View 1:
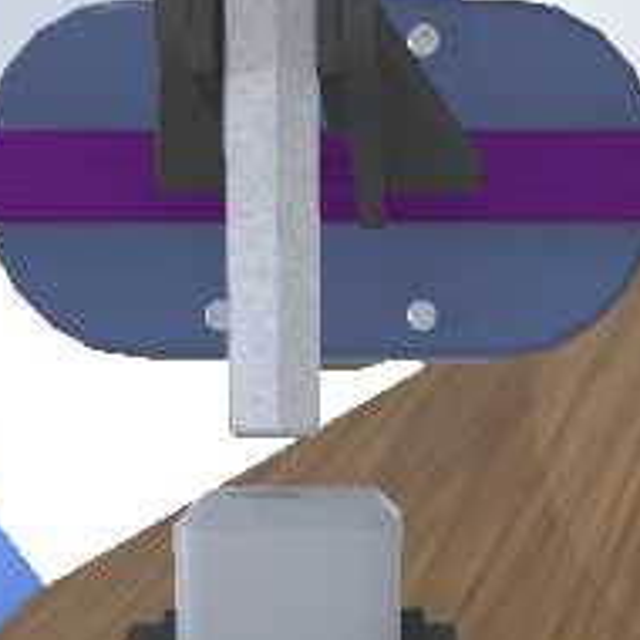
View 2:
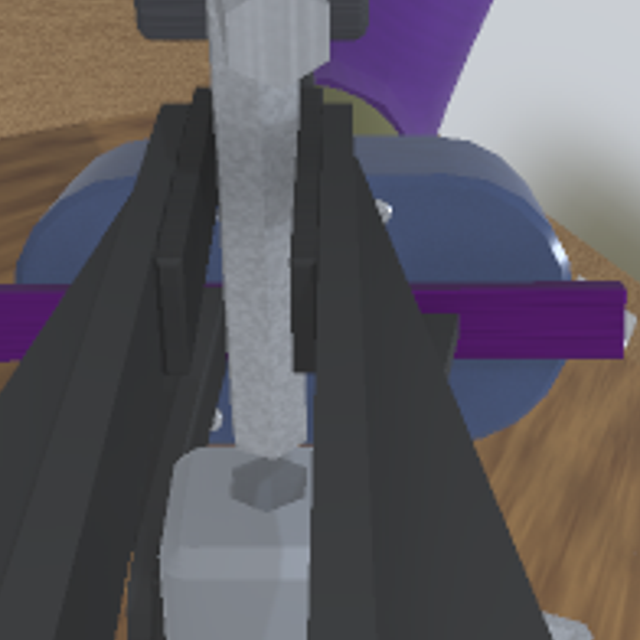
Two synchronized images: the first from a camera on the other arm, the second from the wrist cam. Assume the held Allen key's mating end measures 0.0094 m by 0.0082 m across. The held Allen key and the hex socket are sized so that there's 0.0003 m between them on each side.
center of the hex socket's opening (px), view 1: (278, 494)
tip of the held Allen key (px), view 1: (273, 437)
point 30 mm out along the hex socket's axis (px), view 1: (273, 165)
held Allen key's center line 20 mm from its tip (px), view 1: (271, 217)
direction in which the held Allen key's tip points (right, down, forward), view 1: [0.00, 0.99, 0.12]
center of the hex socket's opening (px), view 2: (268, 482)
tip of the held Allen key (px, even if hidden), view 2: (269, 434)
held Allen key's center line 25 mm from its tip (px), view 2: (261, 260)
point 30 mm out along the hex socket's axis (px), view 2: (260, 263)
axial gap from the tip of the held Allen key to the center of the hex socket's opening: 5 mm
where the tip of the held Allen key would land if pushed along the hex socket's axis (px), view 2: (270, 471)
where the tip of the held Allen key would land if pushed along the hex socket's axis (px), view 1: (274, 495)
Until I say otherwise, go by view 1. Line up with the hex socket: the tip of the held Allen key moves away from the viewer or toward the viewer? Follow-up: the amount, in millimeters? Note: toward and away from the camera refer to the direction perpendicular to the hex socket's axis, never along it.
2 mm away
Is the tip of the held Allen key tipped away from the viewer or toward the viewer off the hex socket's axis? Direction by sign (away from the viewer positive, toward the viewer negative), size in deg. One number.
-4
